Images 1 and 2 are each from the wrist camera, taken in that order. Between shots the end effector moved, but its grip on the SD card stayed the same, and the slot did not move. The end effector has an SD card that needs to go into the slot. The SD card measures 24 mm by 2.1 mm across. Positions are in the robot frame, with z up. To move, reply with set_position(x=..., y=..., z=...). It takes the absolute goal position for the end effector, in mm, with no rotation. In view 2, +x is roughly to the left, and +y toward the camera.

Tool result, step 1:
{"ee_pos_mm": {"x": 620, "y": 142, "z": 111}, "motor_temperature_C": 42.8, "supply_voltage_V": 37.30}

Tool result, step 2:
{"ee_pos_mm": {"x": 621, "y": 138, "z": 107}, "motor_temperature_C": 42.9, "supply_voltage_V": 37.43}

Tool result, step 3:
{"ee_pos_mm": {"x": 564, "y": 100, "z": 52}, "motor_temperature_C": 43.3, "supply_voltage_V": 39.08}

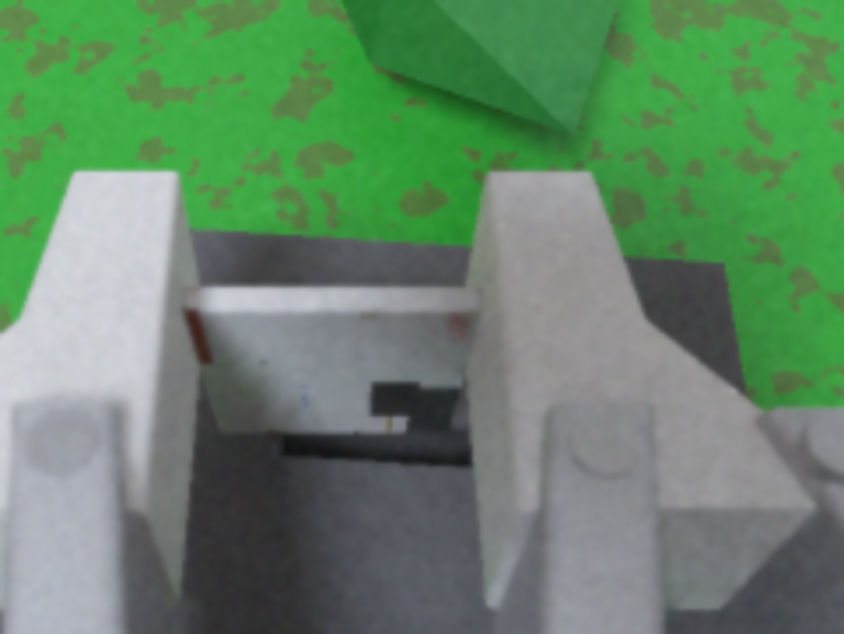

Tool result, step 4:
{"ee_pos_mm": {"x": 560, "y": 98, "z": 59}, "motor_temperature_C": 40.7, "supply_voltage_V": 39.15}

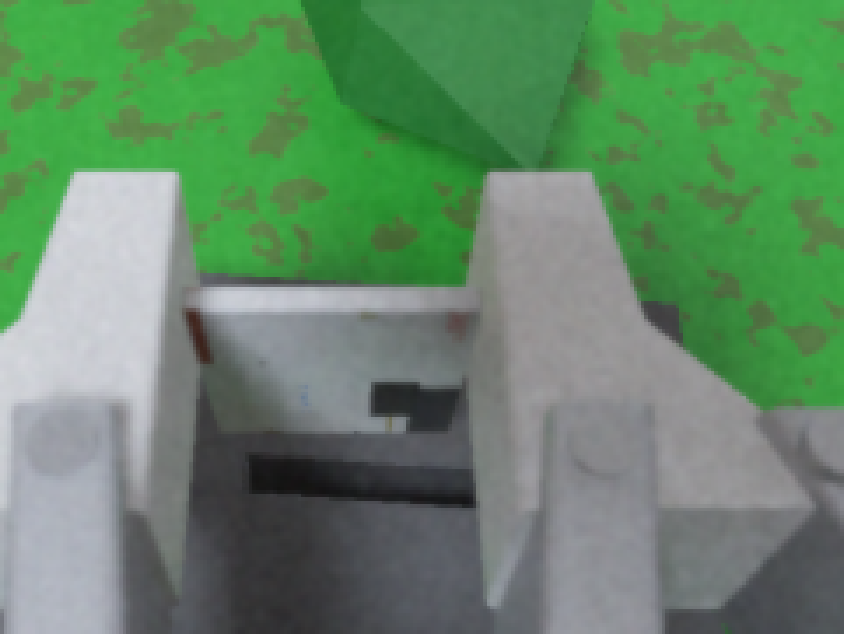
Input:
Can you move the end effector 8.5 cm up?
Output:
set_position(x=560, y=98, z=144)
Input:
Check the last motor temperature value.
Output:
40.7 C
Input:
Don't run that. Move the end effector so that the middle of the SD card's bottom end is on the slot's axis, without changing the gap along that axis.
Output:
set_position(x=556, y=101, z=59)
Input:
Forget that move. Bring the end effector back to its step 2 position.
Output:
set_position(x=621, y=138, z=107)
